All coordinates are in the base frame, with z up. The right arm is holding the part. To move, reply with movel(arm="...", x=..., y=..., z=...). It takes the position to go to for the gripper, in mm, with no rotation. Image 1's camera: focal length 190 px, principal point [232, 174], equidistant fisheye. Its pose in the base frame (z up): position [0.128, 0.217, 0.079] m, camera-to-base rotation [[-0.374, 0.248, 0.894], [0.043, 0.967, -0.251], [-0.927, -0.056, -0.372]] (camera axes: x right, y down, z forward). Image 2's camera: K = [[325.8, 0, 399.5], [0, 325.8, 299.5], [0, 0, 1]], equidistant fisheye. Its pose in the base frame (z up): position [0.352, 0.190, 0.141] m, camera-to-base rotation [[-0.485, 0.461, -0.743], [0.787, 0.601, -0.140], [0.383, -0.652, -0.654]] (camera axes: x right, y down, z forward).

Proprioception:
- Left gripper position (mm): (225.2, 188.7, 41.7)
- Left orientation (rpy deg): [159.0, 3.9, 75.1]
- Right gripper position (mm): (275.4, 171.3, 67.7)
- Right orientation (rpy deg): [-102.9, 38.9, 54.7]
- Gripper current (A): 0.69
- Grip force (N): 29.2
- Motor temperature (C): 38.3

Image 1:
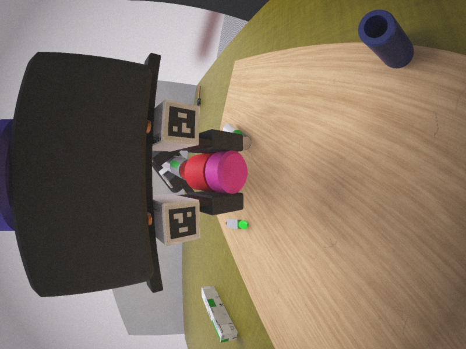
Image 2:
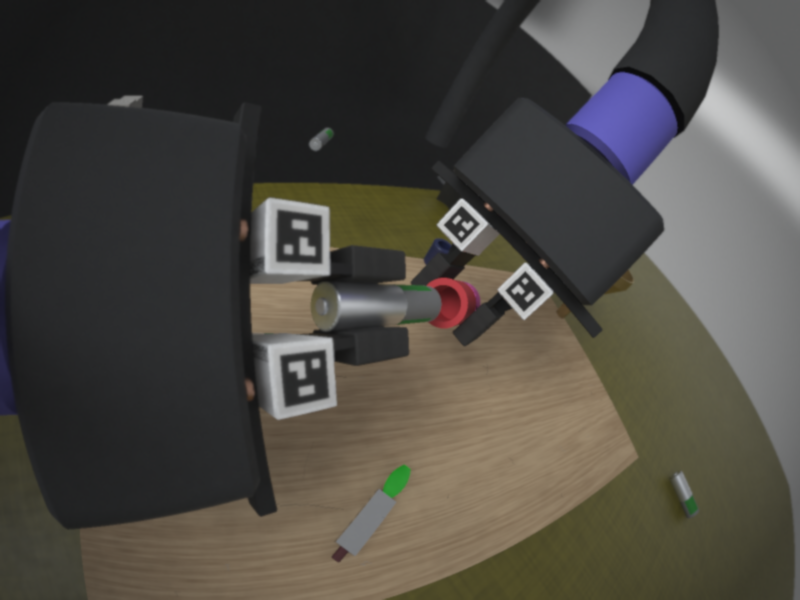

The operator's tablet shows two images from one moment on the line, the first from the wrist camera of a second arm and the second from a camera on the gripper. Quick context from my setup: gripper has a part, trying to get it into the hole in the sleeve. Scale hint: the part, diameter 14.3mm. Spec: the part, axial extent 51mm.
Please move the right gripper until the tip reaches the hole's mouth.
movel(arm="right", x=262.3, y=176.0, z=62.9)
